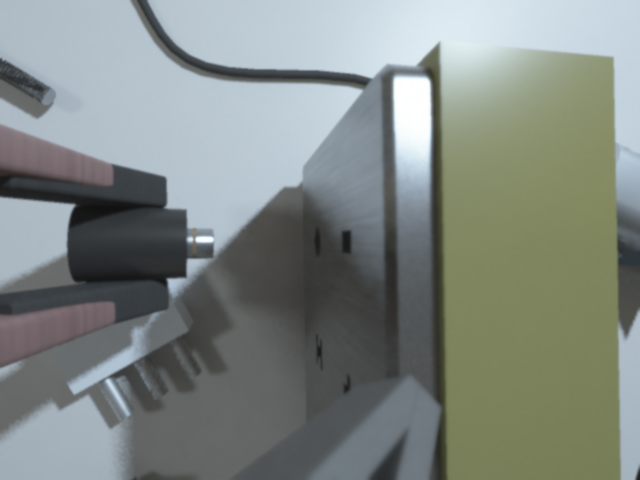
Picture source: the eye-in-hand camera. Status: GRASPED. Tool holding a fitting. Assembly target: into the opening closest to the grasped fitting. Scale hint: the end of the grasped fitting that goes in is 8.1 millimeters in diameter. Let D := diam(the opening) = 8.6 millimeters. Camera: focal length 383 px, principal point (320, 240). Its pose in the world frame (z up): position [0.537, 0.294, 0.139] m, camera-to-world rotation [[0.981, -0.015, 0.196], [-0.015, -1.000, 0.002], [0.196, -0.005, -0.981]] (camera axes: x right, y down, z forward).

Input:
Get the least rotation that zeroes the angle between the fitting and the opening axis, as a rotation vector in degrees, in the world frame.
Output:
[0, -8, 1]
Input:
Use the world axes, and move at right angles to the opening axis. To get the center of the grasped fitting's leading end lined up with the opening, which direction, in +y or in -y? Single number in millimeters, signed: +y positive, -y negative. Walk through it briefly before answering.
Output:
Move down in the image ≈ 0.0 mm, along [0.00, -1.00, 0.00]
Move away from the camera ≈ -1.4 mm, along [0.00, 0.00, -1.00]
y: 0.0 × -1.0 + -1.4 × 0.0 = 0.0 mm
So: 0.0
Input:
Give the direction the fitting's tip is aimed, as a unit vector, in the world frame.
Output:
[0.99, -0.01, -0.14]
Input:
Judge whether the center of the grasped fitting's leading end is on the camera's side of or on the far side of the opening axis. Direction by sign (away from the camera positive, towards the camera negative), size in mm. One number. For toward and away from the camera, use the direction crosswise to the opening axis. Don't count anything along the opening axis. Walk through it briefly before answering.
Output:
Tip at (212, 243), opening at (317, 241)
Gap along the axis ≈ 28.2 mm
Pushed straight in, it lands at (316, 241)
Its miss has a component of 0.9 px away from the camera
Scale that way ≈ 0.67 px/mm
Offset = 0.9 / 0.67 = 1.3 mm
So: 1.3
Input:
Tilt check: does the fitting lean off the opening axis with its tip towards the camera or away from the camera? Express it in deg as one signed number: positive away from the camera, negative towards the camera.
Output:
8
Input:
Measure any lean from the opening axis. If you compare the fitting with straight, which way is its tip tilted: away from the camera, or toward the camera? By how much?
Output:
Away from the camera, 8 degrees
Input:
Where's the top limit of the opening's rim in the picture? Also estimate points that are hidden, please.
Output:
(317, 226)
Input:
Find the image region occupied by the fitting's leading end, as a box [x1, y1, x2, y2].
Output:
[211, 229, 214, 257]
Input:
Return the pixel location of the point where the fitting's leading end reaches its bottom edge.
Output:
(212, 257)
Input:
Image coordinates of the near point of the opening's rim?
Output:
(320, 241)
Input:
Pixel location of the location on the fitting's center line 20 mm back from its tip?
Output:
(129, 243)
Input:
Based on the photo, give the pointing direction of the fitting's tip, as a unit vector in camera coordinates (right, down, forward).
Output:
[0.94, 0.00, 0.34]
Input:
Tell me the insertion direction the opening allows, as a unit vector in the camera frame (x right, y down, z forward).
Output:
[0.98, -0.01, 0.20]
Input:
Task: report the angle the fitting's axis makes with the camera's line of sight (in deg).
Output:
86
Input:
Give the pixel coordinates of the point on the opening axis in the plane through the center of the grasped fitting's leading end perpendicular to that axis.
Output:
(212, 243)
